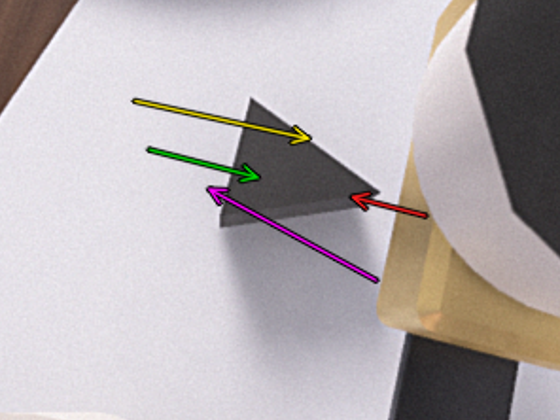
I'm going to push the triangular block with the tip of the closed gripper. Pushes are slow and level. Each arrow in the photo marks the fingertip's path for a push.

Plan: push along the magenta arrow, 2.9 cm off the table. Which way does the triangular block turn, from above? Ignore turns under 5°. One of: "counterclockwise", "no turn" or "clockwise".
clockwise

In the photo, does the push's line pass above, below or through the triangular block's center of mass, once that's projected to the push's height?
Below it

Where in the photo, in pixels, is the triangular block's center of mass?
(279, 177)

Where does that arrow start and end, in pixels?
From (376, 280) to (209, 189)
